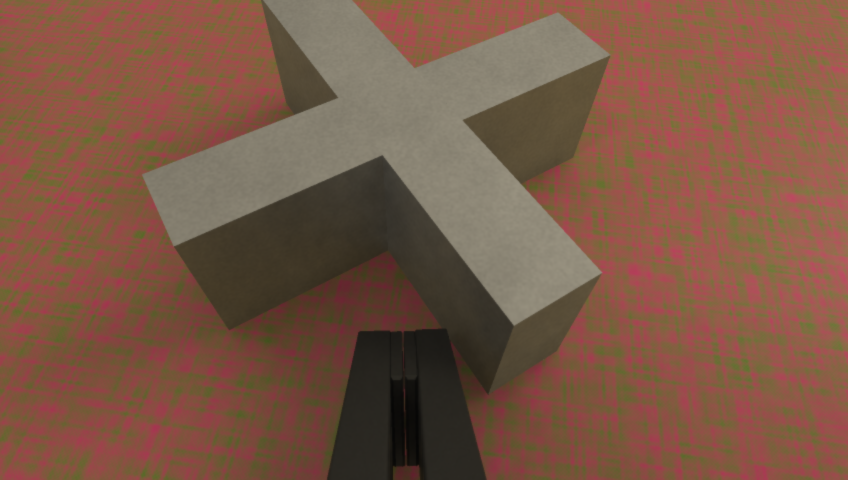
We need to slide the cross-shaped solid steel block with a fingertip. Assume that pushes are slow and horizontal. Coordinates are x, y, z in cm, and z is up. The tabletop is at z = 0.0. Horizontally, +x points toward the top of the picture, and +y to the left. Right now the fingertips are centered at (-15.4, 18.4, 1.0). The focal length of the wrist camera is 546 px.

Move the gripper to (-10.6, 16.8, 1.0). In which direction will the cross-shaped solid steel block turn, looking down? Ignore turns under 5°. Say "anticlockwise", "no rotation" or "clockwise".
anticlockwise
